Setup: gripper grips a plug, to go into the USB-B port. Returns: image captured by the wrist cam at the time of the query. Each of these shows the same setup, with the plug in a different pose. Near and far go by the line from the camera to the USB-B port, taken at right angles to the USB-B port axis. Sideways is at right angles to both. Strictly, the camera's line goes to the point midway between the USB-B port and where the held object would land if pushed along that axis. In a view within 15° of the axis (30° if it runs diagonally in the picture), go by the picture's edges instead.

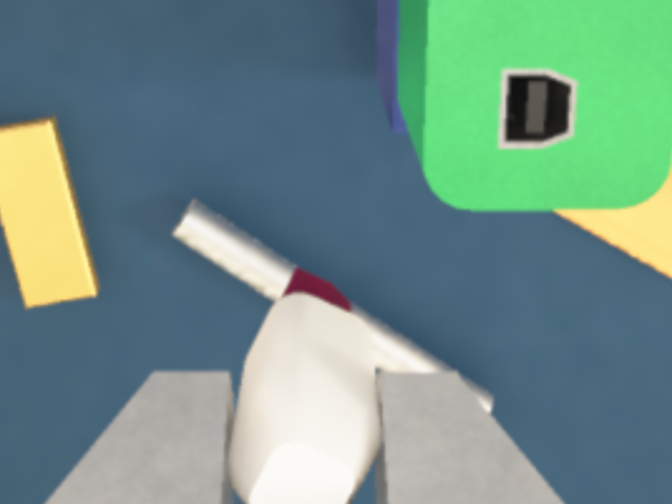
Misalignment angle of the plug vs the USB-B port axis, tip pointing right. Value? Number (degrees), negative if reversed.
0
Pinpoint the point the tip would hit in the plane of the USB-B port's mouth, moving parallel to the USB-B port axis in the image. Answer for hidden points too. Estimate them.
(309, 248)
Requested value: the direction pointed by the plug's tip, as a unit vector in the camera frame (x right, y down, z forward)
[0.02, -0.24, 0.97]

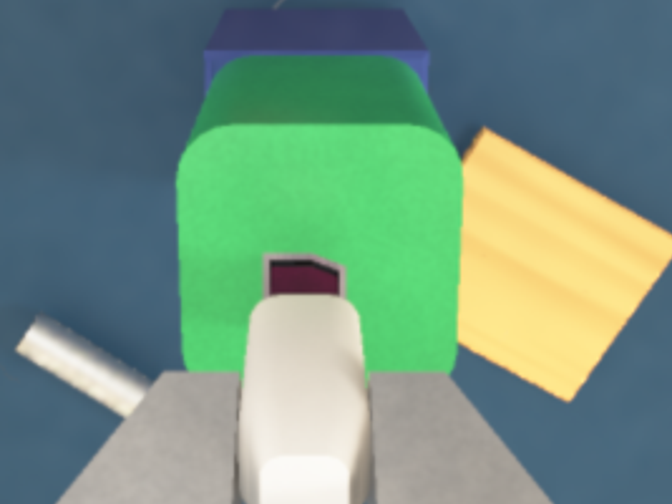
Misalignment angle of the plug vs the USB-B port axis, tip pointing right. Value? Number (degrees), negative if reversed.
0
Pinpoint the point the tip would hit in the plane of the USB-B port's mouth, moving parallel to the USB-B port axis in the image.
(304, 295)
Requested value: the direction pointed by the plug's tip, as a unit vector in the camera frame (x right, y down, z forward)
[0.00, -0.28, 0.96]
